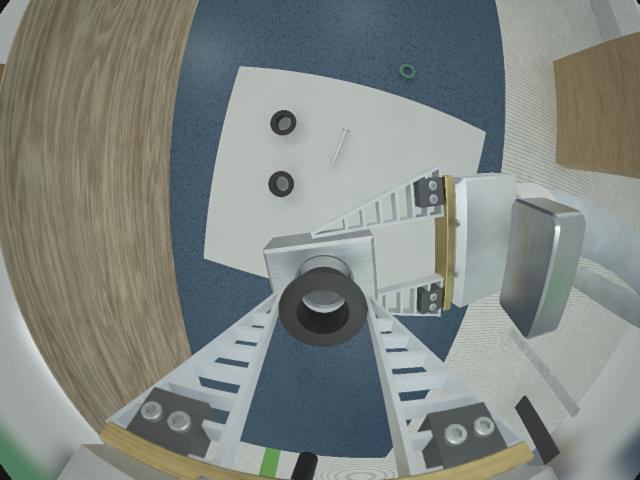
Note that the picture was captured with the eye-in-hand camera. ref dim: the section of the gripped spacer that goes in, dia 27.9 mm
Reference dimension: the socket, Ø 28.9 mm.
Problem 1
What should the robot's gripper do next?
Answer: It's lined up and straight, so slide it straight in.
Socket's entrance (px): [324, 283]
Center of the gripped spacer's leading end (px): [323, 293]
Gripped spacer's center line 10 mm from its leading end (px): [323, 303]
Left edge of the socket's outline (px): [296, 281]
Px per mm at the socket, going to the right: 1.9
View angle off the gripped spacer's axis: 28.6°
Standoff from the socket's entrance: 11.2 mm
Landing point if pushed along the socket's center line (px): [324, 283]
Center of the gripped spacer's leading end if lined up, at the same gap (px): [323, 293]
